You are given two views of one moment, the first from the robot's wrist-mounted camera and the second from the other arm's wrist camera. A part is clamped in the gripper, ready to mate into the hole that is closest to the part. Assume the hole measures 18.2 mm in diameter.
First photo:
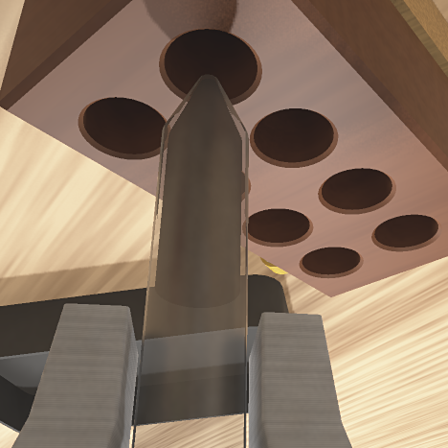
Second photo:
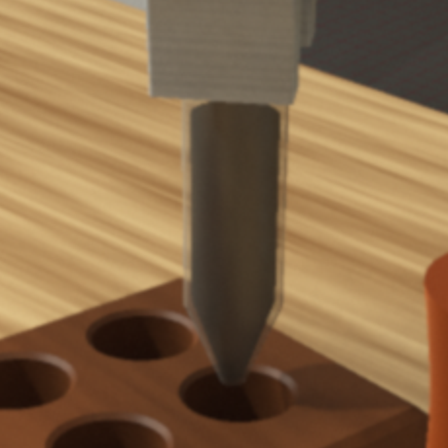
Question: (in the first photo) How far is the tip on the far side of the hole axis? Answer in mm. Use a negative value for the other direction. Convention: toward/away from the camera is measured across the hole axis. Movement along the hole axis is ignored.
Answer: 1.0
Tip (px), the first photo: (208, 82)
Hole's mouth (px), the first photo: (211, 71)
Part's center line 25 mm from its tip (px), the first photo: (203, 186)
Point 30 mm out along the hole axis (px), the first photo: (204, 197)
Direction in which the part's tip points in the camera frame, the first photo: [-0.02, -0.88, 0.47]
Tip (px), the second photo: (232, 379)
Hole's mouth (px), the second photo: (238, 391)
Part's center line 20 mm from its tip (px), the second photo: (233, 269)
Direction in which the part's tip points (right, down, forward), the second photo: [-0.03, 0.84, 0.53]
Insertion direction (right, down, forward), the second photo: [-0.03, 0.84, 0.53]
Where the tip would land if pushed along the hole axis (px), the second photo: (232, 390)
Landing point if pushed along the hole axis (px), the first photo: (209, 74)
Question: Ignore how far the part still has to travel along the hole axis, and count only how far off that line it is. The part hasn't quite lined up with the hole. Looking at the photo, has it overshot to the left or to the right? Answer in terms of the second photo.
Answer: It has overshot to the left.
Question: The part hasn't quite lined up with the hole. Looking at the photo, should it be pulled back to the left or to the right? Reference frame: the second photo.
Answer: It should be pulled back to the right.
